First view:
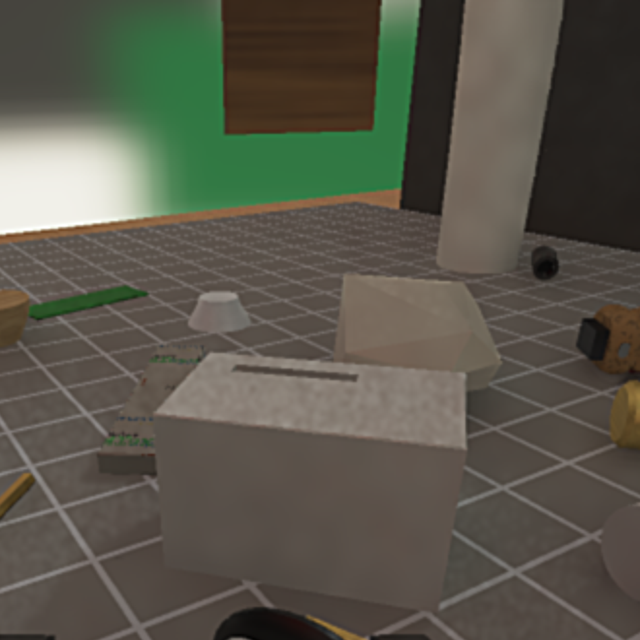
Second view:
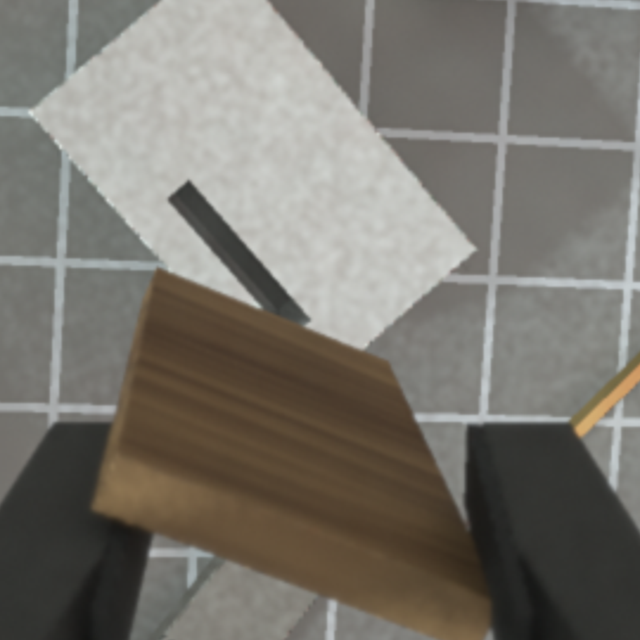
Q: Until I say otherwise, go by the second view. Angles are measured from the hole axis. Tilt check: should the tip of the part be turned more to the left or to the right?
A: left
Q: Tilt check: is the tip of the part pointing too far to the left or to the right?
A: right
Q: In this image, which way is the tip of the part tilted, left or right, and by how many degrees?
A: Right, 2 degrees
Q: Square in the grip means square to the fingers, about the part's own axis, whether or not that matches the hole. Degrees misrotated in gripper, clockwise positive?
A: +24°
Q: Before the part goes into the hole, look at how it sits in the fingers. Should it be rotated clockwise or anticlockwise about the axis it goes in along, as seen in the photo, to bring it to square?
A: It should be rotated anticlockwise.
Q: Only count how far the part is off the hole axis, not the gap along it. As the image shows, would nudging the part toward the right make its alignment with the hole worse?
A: Yes
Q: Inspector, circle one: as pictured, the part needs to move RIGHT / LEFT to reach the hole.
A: Left
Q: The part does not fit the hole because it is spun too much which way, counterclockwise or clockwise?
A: counterclockwise
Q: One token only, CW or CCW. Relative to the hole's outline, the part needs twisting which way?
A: CW
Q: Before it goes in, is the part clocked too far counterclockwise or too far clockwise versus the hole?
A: counterclockwise
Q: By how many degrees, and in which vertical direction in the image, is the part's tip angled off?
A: 3° up
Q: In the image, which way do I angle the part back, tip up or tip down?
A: Tip down
